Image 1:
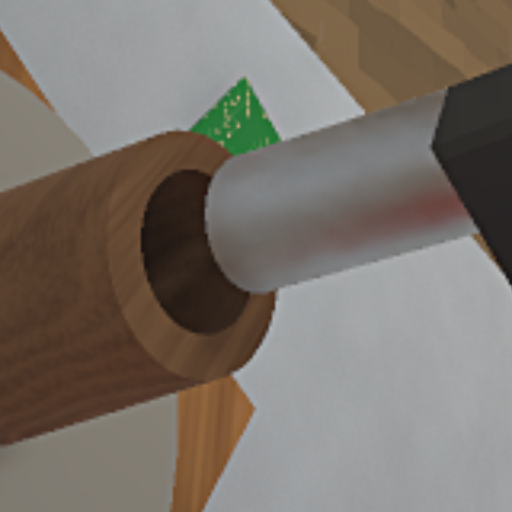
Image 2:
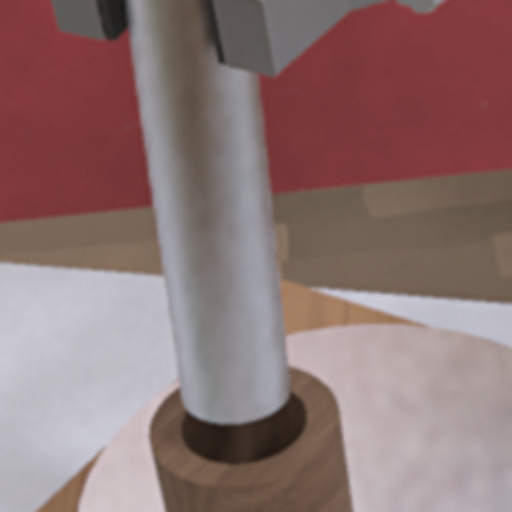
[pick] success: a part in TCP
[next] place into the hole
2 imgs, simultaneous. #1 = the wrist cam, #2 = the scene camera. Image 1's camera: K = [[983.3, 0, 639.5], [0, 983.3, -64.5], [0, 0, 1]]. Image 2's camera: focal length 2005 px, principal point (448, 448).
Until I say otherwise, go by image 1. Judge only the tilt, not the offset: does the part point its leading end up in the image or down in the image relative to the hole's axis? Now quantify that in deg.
Up, 2°
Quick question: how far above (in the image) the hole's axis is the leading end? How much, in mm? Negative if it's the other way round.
1.4
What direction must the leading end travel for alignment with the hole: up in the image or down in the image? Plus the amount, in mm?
Down, 1.4 mm
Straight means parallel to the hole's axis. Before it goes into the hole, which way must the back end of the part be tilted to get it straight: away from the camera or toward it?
The back end must be tilted 4° away from the camera.
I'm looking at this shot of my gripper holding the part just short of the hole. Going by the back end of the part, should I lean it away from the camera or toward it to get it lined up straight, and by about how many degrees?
Away from the camera, 4°
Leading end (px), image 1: (255, 222)
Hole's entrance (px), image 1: (201, 249)
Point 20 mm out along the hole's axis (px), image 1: (313, 211)
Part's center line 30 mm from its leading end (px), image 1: (422, 171)
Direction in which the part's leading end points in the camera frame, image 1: [-0.92, 0.32, 0.23]
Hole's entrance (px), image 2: (244, 422)
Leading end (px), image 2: (236, 391)
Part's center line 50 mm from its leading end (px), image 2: (208, 167)
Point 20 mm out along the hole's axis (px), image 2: (230, 343)
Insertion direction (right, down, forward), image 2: [0.07, 0.75, 0.65]
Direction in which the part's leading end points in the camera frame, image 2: [0.04, 0.80, 0.60]
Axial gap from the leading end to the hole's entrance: 9.5 mm
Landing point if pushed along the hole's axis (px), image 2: (243, 427)
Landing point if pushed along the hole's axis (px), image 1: (203, 239)
